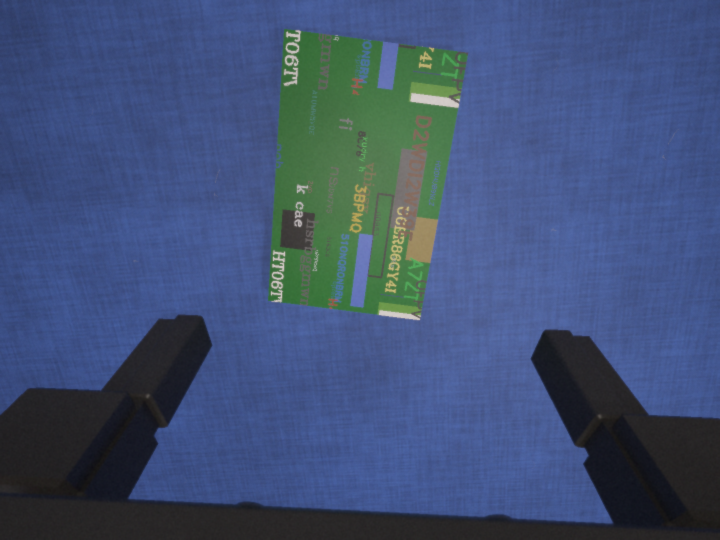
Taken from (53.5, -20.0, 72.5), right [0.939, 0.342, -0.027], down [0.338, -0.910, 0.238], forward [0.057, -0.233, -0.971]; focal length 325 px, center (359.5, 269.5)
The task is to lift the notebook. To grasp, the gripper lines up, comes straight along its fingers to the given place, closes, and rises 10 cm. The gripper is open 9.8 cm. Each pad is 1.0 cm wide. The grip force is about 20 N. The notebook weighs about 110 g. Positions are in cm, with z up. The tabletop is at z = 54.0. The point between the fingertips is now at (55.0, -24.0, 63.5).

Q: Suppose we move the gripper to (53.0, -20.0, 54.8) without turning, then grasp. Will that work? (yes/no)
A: yes

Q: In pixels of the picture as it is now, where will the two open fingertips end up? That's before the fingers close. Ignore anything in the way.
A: (268, 184) and (453, 190)

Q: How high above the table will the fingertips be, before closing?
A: 0.8 cm
